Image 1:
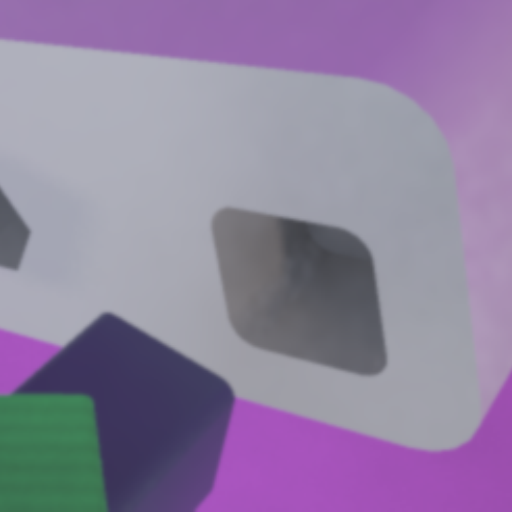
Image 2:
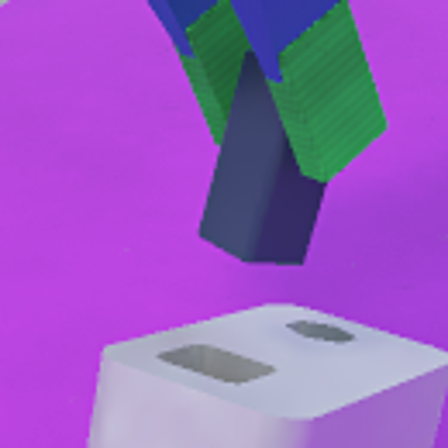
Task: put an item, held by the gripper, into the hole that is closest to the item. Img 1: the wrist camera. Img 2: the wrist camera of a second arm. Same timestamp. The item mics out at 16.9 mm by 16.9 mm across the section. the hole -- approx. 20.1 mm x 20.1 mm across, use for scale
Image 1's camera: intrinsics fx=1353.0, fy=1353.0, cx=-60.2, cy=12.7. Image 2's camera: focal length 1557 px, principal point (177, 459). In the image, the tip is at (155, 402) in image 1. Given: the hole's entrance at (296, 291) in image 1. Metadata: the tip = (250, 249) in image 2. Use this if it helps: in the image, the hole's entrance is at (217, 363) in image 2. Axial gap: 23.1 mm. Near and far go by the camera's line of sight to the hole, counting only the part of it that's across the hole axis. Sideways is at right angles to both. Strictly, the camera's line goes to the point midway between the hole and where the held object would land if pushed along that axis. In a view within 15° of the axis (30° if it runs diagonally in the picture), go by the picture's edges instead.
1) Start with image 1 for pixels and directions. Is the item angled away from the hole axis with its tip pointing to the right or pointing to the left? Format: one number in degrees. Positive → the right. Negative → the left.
3

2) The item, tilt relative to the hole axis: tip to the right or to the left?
right

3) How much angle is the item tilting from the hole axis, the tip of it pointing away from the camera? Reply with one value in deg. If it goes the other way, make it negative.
4

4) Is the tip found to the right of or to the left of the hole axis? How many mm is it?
left, 4.0 mm

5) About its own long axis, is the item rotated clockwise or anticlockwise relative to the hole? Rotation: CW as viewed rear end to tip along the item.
clockwise

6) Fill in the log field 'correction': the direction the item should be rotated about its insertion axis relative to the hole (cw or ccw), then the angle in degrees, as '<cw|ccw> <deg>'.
ccw 19

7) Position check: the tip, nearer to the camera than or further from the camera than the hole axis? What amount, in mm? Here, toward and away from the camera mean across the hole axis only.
further, 3.1 mm
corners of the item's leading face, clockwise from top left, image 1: (101, 304), (239, 385), (210, 501), (81, 417)
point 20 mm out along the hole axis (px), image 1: (211, 396)
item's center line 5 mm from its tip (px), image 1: (130, 428)
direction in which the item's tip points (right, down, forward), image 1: [0.64, -0.34, 0.69]
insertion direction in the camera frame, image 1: [0.62, -0.42, 0.66]
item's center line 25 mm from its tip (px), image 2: (284, 128)
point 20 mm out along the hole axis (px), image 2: (235, 267)
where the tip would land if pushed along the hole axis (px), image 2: (229, 359)
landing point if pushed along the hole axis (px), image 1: (257, 282)

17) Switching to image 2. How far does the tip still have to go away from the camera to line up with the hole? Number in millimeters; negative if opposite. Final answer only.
-4.5

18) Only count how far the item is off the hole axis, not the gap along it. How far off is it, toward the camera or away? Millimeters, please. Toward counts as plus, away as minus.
-4.5 mm
